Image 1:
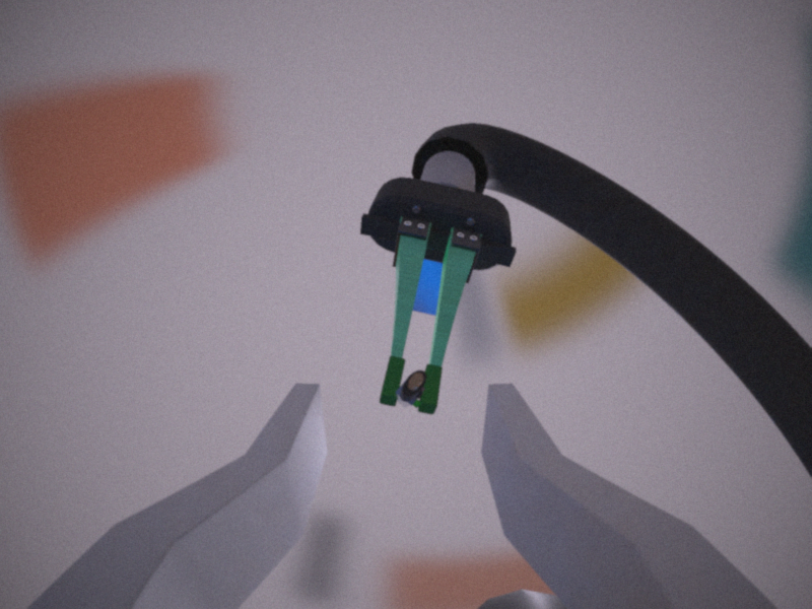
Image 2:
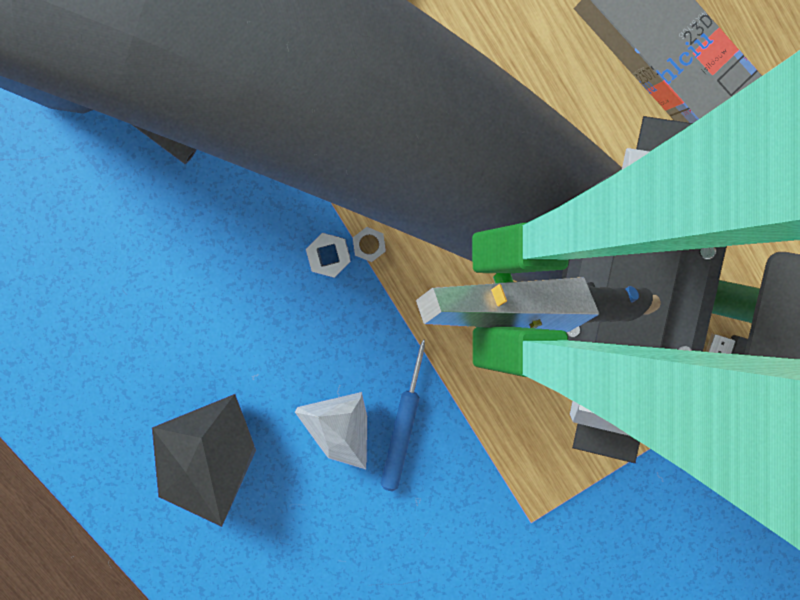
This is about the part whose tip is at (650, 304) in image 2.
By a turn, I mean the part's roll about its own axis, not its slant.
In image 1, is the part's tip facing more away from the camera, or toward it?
toward

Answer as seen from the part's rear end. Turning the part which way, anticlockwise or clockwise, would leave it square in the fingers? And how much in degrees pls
27° clockwise

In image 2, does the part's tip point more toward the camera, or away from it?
away
